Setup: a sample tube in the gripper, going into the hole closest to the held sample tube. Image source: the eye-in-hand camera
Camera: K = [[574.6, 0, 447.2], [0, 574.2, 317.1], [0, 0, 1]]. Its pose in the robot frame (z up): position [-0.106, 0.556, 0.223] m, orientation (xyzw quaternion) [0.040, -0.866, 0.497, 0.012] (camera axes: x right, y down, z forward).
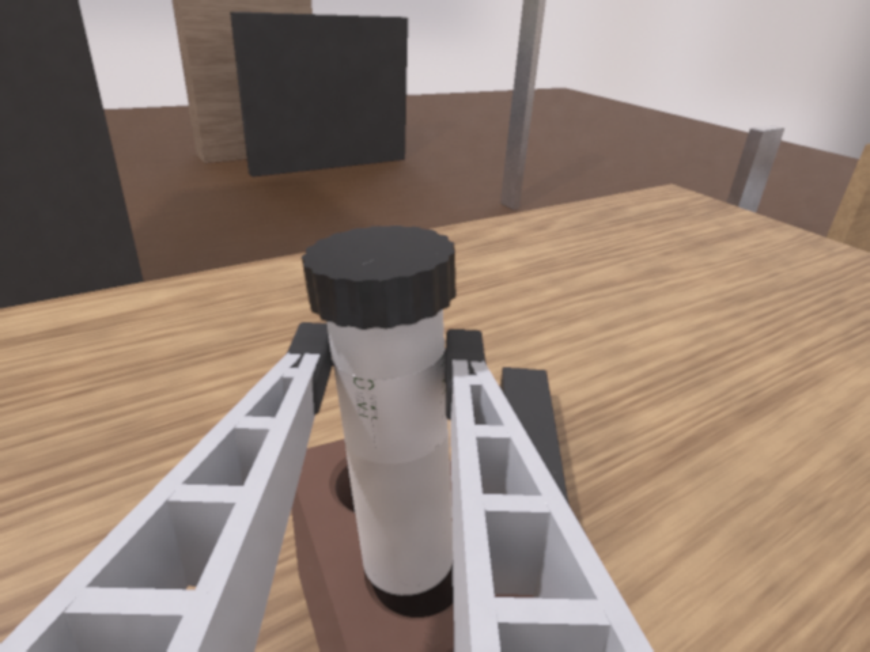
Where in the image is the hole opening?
(418, 569)

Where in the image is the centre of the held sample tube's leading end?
(408, 556)

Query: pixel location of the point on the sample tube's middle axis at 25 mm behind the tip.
(402, 495)

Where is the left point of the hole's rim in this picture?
(371, 567)

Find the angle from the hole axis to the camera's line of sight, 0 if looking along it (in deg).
36

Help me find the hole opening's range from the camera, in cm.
18.9 cm

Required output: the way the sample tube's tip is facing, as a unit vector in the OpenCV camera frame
[0.04, 0.89, 0.46]

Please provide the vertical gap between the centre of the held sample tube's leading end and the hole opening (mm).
1.5

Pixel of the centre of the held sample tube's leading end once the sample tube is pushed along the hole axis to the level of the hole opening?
(408, 559)

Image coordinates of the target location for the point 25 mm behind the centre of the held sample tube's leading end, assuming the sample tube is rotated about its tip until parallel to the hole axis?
(411, 499)

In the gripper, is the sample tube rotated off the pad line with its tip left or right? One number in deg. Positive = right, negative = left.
5

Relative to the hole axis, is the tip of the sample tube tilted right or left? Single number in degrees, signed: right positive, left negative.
5

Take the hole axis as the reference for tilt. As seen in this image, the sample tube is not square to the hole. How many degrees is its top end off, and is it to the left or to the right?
5 degrees, to the left

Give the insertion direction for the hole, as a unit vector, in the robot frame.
[0.00, 0.00, -1.00]

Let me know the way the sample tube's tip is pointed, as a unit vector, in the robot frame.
[-0.10, 0.04, -0.99]

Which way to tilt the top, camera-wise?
Toward the camera.

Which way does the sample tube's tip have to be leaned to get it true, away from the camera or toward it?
Away

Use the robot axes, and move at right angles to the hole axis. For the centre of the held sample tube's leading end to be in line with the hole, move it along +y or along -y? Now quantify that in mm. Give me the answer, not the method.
2.9 mm +y

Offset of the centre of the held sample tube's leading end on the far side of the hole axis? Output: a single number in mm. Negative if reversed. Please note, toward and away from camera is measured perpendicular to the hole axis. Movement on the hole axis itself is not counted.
3.1

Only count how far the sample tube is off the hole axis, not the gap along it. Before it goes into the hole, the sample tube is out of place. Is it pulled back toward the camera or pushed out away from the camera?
Pushed out
